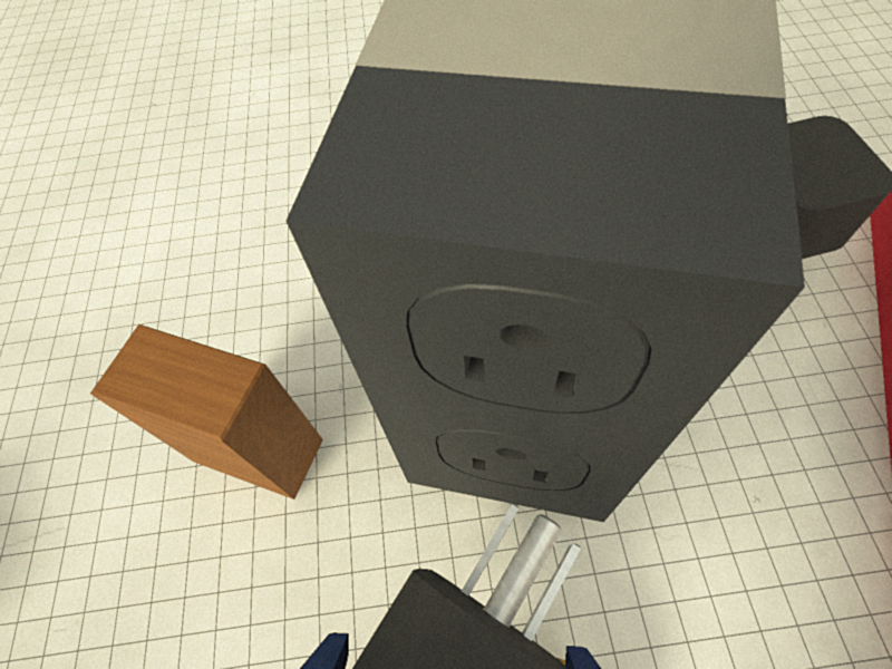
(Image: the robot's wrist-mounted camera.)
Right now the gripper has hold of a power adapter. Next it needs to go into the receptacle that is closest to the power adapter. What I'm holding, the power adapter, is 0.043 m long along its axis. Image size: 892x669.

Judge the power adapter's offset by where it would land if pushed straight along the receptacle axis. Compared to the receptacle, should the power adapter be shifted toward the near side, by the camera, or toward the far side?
Toward the far side, 5 mm.
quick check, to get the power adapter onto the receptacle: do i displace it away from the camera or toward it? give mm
away from the camera, 5 mm
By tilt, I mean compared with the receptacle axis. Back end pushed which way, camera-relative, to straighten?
Toward the camera.
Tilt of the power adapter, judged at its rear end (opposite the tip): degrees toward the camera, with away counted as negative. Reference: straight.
-6°
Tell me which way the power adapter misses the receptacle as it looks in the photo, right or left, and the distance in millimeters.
Right, 8 millimeters
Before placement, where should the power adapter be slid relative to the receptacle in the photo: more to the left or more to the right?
It should be slid more to the left.
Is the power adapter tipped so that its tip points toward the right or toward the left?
Its tip points toward the right.
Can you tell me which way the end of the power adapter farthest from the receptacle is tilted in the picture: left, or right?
Left
